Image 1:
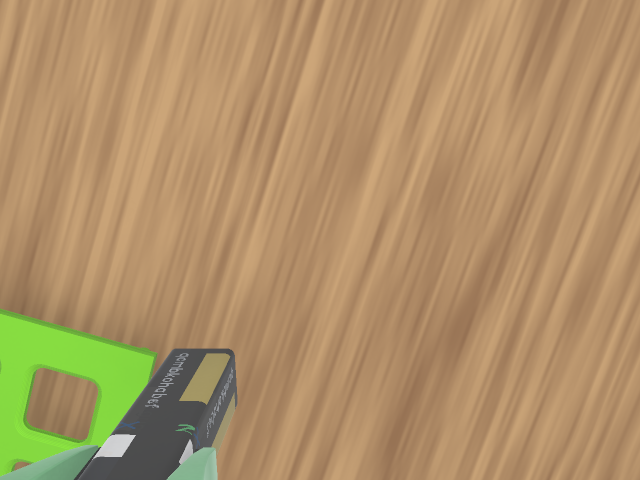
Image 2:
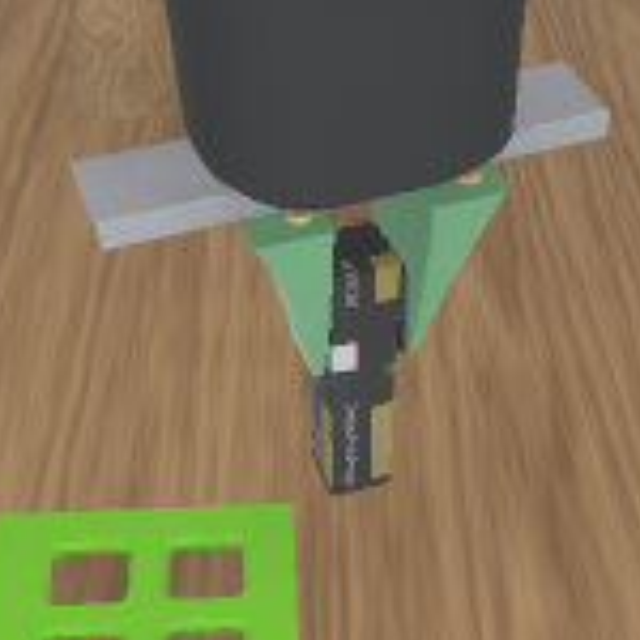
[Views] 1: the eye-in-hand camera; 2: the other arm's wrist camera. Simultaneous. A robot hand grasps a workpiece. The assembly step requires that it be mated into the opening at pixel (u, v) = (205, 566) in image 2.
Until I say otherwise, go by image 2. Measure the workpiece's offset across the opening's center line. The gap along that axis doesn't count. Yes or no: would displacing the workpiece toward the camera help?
Yes

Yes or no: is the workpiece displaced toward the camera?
No

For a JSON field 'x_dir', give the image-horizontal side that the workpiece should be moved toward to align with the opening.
left

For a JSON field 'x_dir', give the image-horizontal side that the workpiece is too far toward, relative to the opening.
right

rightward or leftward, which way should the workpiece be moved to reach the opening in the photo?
leftward

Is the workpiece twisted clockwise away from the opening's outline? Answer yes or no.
No

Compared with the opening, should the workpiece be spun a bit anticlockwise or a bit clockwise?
clockwise

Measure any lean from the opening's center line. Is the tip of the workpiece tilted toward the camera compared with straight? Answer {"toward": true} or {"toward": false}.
{"toward": false}
